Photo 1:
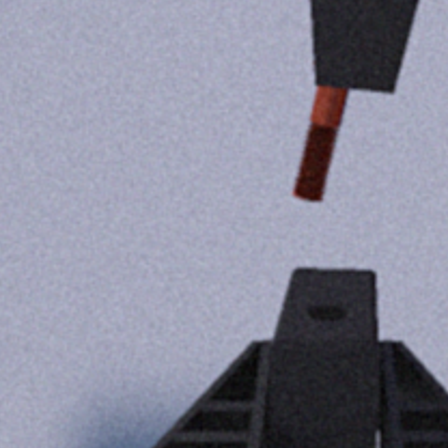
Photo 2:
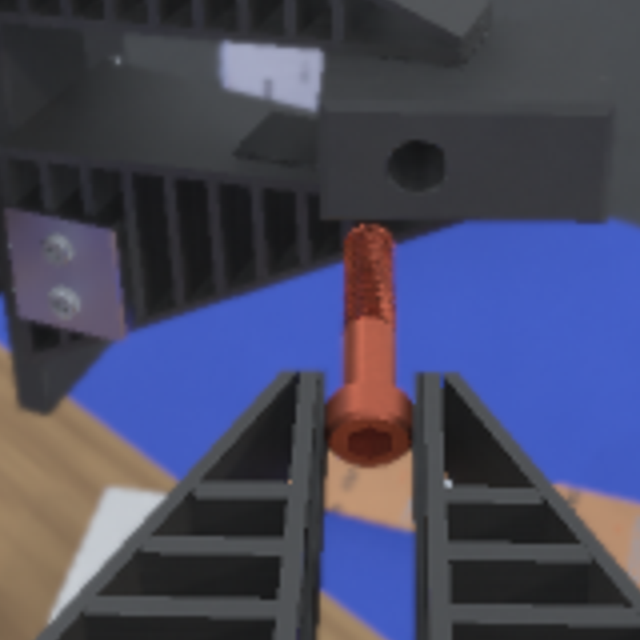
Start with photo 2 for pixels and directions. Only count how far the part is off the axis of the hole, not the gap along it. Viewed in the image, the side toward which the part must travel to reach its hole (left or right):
Right
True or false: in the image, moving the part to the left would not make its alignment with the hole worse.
False
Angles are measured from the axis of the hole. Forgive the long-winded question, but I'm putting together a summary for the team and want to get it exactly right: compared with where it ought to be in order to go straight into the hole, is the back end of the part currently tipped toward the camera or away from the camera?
Away
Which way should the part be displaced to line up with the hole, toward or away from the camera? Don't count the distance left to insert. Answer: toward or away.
away
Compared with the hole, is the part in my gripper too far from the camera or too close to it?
It's too close to the camera.
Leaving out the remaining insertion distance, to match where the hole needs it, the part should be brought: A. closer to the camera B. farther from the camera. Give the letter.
B
